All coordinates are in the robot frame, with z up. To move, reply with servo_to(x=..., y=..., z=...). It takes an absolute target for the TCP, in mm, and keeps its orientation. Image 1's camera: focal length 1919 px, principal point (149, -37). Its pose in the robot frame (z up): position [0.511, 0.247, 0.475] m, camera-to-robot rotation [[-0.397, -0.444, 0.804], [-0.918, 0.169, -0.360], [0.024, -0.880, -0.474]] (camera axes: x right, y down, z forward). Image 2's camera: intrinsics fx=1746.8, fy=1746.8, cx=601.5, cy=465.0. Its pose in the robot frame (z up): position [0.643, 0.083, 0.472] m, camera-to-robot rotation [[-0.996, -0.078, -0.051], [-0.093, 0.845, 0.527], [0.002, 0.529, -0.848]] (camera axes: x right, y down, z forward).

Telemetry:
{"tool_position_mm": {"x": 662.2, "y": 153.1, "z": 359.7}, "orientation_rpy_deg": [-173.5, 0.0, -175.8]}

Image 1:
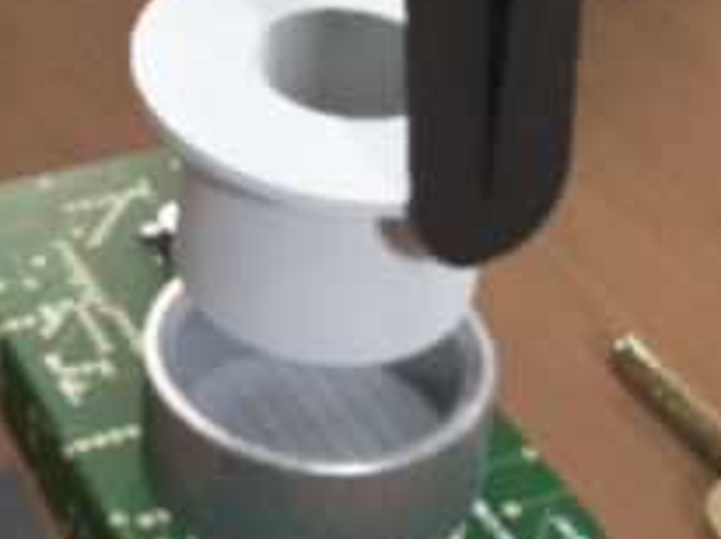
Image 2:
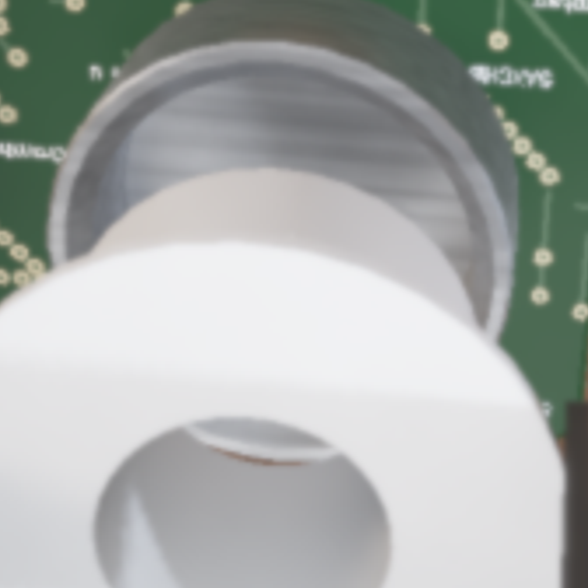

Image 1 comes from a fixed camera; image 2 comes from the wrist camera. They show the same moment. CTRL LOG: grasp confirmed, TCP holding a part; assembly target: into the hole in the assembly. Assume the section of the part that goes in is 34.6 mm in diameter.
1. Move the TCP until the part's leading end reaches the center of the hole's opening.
servo_to(x=663.9, y=151.6, z=345.4)
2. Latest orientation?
[-173.5, 0.0, -175.8]
